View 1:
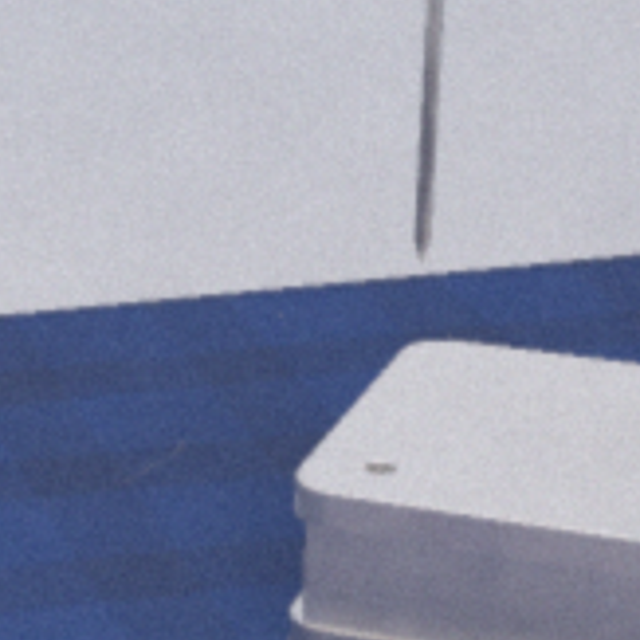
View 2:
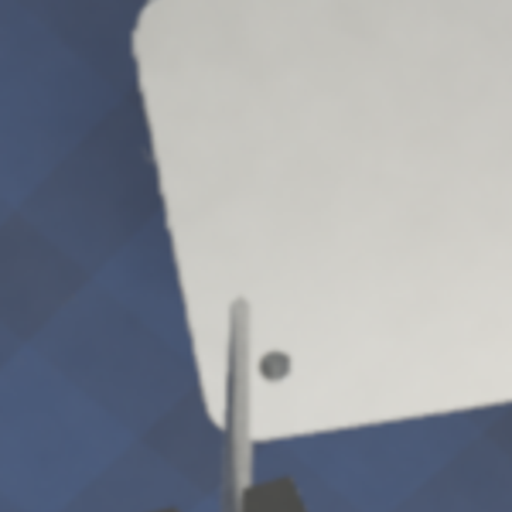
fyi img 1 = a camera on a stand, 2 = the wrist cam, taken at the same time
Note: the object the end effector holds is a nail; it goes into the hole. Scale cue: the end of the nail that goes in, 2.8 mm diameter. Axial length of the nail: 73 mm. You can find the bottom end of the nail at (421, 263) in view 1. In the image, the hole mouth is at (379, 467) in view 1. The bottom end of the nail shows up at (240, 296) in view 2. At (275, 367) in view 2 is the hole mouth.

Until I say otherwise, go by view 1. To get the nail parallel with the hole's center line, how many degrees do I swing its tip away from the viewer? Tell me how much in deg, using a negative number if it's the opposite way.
1

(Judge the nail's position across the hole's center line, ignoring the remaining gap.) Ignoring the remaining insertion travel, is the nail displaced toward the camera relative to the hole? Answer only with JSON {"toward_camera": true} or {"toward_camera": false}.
{"toward_camera": false}
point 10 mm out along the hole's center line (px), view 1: (382, 410)
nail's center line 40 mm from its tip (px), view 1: (434, 26)
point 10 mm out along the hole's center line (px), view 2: (277, 396)
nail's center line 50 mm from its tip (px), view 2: (235, 495)
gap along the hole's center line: 27.1 mm
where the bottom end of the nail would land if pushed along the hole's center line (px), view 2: (240, 227)
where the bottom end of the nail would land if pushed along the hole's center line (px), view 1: (412, 414)

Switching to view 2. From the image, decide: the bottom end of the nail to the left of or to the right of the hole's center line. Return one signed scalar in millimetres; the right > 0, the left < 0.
-4.6

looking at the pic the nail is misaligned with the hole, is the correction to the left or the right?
to the right
